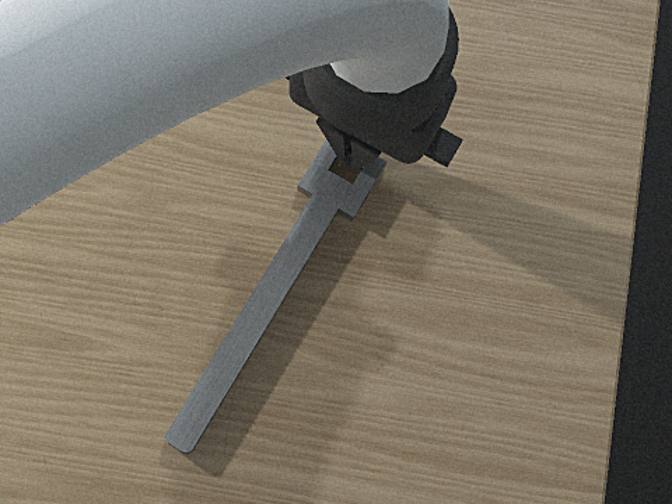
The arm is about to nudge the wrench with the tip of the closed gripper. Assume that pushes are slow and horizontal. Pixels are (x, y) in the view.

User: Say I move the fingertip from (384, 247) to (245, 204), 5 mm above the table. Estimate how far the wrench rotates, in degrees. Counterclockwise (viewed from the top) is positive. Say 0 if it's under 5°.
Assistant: 28
